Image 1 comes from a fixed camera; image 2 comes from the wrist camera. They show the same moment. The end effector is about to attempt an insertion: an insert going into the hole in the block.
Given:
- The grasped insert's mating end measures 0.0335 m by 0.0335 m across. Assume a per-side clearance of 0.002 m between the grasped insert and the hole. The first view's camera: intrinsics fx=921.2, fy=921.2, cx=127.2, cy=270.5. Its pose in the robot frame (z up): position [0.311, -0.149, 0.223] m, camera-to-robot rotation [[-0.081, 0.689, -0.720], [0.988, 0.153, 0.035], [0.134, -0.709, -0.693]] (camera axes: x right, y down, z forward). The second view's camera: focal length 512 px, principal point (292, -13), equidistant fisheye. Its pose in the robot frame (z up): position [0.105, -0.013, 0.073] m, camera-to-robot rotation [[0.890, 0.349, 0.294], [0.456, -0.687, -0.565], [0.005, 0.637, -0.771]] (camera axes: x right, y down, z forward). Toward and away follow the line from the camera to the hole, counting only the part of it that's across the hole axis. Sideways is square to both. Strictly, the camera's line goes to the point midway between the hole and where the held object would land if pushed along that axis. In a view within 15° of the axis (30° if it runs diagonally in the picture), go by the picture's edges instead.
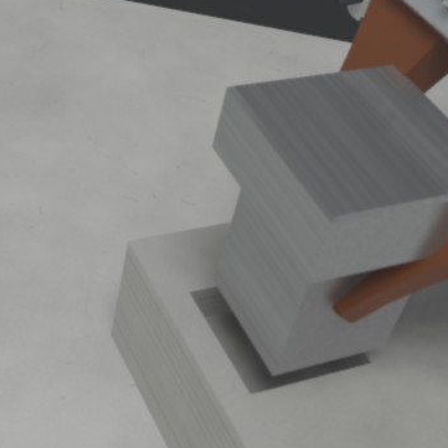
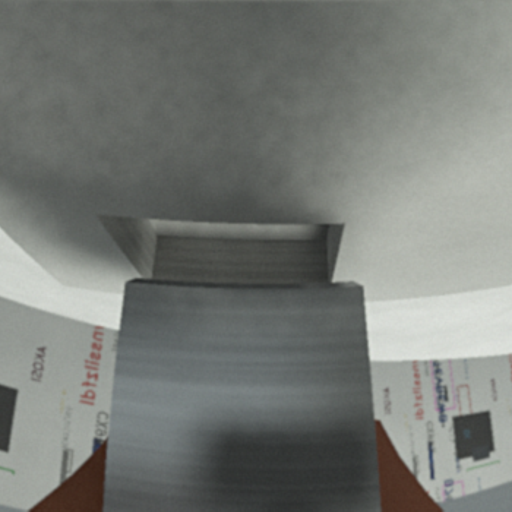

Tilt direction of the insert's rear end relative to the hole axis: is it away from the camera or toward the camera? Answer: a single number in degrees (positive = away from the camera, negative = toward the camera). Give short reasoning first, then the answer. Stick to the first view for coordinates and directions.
If it were straight, the insert would be seen about 46° from end-on
It's seen about 45° from end-on
Its rear end leans 46 - 45 = 1° toward the camera, so its tip points away from the camera
Final answer: -1
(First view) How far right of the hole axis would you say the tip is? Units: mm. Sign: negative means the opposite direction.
+3.4
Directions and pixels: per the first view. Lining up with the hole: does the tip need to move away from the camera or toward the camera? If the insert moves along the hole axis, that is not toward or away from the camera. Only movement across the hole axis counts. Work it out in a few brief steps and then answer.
The first view: tip at (296, 316), hole at (278, 326)
The second view: tip at (250, 308), hole at (228, 264)
Let g be the gap along the axis, d the offset away from the first view's camera, and s the offset to the right in the first view
s ≈ 3.4 mm
In the first view it looks 4.2 mm out along the axis: 0.71 g + 0.7 d - 0.01 s = 4.2
In the second view it looks 7.5 mm out along the axis: 0.94 g - 0.2 d - 0.26 s = 7.5
Solving: g = 8.4 mm, d = -2.5 mm
Final answer: Away
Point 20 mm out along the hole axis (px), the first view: (297, 275)
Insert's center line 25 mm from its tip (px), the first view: (322, 249)
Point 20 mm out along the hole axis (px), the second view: (223, 372)
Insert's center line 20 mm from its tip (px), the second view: (249, 422)
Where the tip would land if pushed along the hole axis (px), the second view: (252, 264)
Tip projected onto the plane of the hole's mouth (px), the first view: (288, 337)
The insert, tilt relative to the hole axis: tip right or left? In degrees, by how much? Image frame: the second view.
1° left
